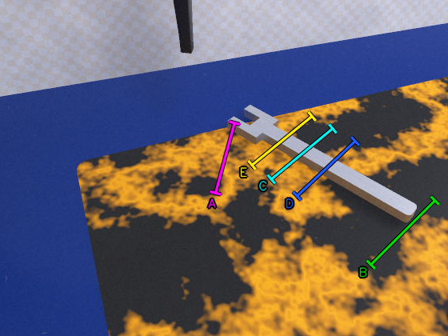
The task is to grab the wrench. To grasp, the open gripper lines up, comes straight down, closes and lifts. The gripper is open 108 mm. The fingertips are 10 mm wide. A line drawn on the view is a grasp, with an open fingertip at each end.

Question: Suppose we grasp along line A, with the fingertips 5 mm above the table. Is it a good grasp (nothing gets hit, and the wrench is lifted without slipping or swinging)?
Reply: No.
